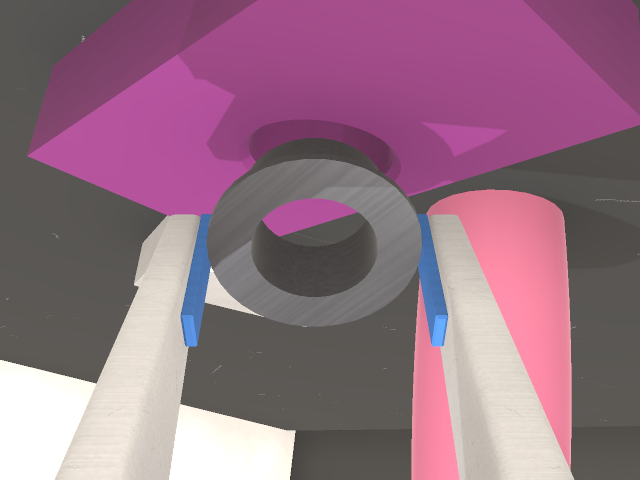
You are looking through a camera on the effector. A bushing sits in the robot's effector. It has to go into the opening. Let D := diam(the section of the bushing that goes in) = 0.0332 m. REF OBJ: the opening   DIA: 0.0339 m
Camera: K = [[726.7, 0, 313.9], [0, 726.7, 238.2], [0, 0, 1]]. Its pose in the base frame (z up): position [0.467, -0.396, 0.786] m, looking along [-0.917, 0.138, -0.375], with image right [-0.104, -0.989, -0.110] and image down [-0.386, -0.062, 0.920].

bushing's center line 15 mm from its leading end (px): (314, 242)
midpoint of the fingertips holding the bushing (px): (314, 227)

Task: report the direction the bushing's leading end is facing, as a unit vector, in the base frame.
[-0.48, 0.15, -0.86]

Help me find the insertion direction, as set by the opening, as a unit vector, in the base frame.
[0.00, 0.00, -1.00]
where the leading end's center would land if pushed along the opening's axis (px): (319, 163)

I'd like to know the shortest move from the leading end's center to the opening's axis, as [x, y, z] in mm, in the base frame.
[0.0, -0.1, 0.0]
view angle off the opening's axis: 62 deg
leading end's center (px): (314, 201)

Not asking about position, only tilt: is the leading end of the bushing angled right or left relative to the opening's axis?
left

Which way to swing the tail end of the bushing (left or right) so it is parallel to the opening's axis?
left
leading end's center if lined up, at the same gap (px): (314, 201)
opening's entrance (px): (319, 163)

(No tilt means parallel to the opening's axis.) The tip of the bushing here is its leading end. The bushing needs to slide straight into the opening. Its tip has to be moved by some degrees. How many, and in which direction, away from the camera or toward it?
30 degrees, toward the camera.
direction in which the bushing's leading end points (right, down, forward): [0.00, -0.62, 0.79]

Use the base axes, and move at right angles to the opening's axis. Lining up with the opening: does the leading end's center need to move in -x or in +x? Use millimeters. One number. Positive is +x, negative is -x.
0
